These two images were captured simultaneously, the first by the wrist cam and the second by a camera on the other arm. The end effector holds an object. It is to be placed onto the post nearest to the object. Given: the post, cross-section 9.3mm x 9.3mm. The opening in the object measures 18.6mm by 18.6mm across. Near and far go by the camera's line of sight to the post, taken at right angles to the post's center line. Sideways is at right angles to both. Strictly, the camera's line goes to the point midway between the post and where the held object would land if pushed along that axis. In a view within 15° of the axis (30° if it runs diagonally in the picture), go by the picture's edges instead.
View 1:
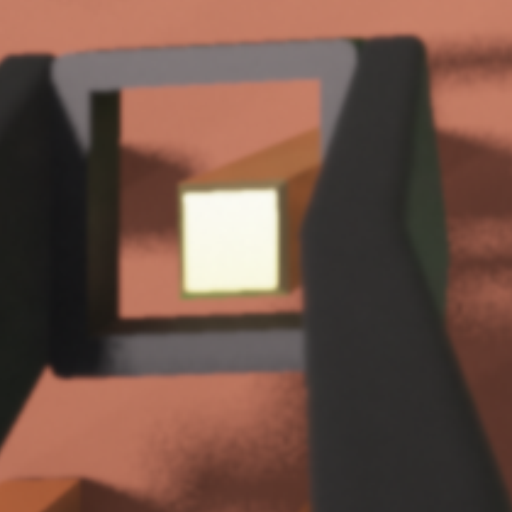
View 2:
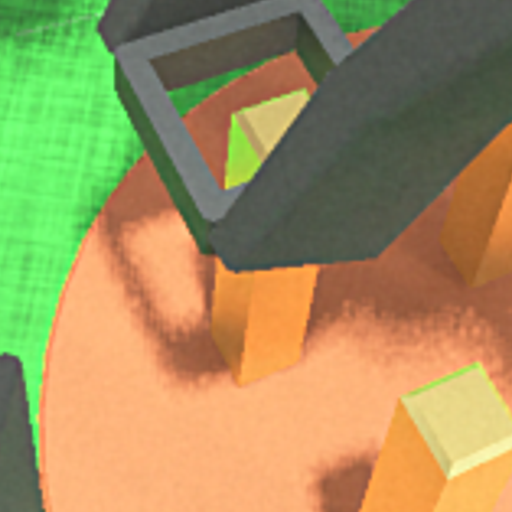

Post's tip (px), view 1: (230, 240)
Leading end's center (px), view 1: (230, 194)
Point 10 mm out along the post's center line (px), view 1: (191, 263)
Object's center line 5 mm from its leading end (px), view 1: (212, 203)
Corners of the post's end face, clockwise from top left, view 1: (185, 195), (274, 191), (276, 286), (186, 290)
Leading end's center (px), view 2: (257, 134)
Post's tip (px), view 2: (287, 126)
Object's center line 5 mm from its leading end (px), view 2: (261, 107)
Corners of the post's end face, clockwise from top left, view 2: (243, 111), (302, 91), (332, 140), (273, 161)
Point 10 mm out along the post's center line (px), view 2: (296, 69)
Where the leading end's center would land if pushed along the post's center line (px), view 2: (257, 135)
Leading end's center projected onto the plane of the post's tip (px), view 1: (231, 194)
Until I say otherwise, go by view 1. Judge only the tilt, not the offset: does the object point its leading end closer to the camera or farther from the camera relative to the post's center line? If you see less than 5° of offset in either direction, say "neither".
neither
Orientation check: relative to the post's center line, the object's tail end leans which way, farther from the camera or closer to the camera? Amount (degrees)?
0.2° farther
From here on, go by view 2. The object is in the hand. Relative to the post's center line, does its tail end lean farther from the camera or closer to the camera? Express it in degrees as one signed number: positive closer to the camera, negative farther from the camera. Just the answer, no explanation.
0.2
